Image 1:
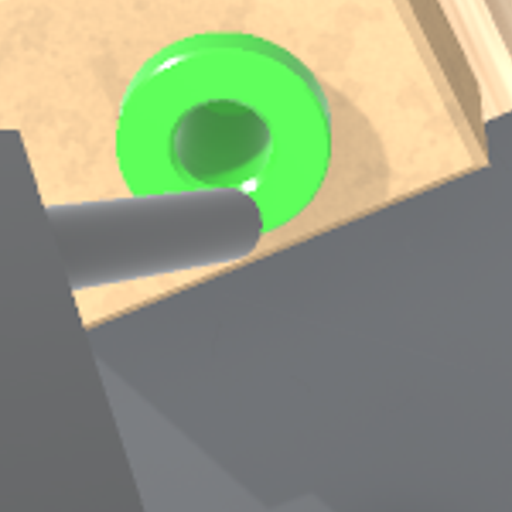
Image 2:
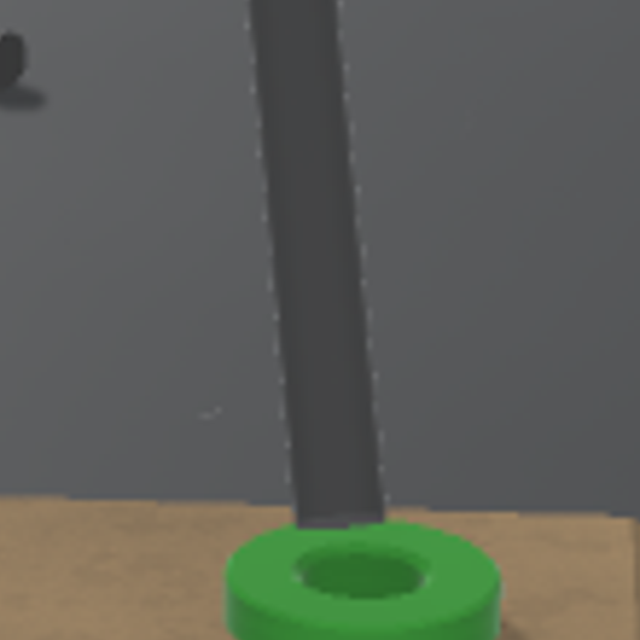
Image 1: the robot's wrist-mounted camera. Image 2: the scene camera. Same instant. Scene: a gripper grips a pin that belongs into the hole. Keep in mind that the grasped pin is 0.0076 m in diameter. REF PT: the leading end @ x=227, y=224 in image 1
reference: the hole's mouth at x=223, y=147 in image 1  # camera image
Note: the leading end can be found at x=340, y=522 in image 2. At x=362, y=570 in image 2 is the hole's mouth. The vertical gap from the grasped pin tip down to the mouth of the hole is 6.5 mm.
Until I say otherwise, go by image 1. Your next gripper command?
Tilt the pin's back end 20.7° right and 24.5° farther from the camera, pivoting on its leading end. Shift the pin 1 mm left and 5 mm closer to the camera. Then push it straight in.
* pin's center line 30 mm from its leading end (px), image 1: x=109, y=241
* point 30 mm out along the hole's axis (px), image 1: x=209, y=297
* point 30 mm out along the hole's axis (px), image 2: x=365, y=230
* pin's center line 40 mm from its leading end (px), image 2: x=296, y=45
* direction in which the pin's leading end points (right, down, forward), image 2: [0.05, 0.97, -0.25]
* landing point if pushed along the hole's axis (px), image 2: x=339, y=595
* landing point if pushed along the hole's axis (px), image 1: x=230, y=193
